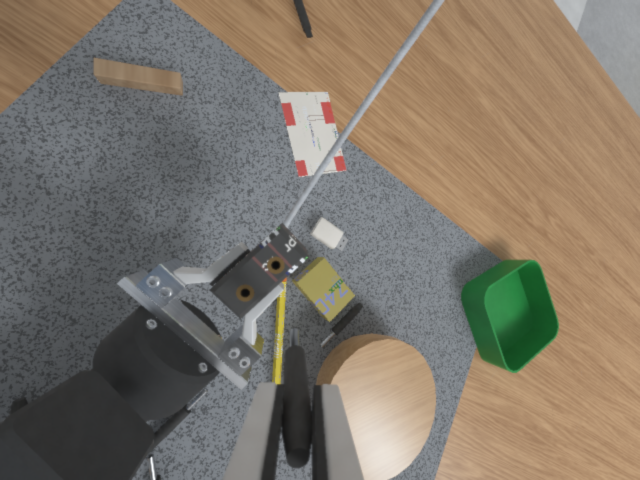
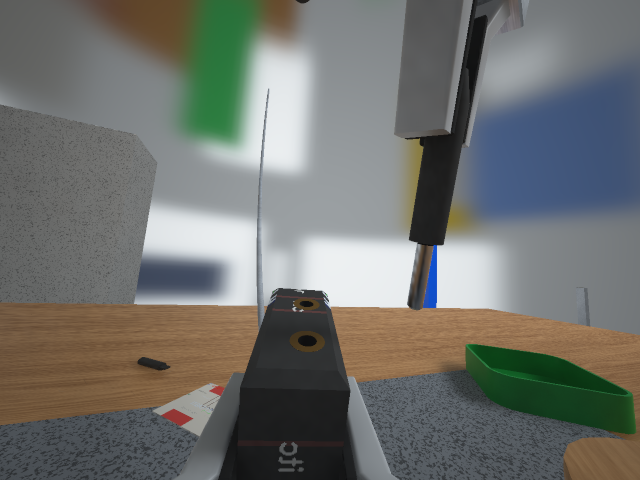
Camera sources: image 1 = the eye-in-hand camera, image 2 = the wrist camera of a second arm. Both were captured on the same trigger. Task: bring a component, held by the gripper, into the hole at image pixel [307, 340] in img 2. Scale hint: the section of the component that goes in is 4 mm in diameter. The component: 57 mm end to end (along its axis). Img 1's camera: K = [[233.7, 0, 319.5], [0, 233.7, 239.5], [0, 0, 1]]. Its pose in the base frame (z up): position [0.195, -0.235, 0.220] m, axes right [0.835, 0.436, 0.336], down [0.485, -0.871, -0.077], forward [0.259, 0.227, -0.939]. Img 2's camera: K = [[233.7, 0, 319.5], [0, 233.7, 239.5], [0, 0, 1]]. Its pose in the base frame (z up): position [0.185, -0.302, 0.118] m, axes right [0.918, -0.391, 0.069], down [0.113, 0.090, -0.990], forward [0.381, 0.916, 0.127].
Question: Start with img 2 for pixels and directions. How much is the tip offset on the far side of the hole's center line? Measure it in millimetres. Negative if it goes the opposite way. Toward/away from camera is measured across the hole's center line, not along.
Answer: 14.2

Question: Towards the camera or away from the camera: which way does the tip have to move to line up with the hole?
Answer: towards

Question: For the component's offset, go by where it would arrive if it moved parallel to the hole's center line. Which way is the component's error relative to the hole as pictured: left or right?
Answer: Right

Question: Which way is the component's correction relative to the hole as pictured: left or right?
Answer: Left
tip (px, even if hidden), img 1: x=294, y=331
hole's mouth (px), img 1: x=245, y=293
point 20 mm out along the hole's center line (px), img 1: x=235, y=310
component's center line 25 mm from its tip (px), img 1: x=295, y=366
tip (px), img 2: x=414, y=307
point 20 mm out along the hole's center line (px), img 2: x=314, y=259
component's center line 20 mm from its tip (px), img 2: x=427, y=234
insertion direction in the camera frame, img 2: [-0.09, 0.98, 0.17]
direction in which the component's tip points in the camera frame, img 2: [-0.09, 0.98, 0.17]
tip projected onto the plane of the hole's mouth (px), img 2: x=410, y=332
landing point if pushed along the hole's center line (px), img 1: x=294, y=324
